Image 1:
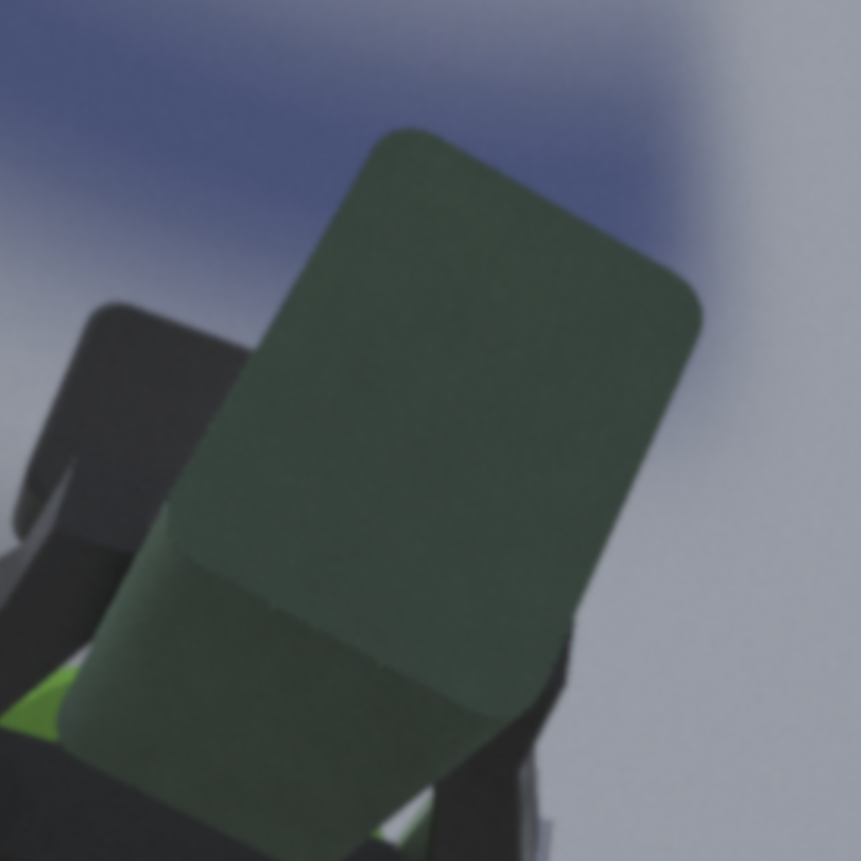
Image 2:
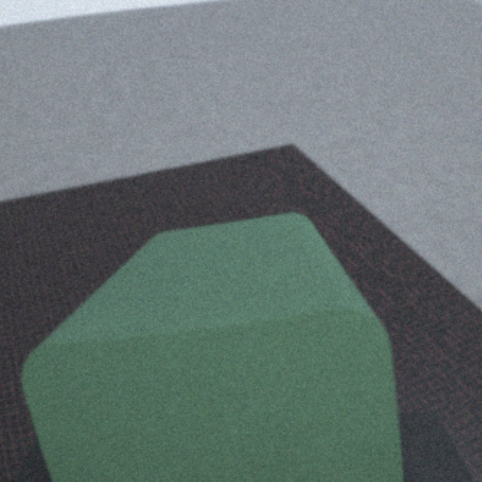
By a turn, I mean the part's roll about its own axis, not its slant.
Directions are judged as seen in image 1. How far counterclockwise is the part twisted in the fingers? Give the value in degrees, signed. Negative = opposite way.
-11
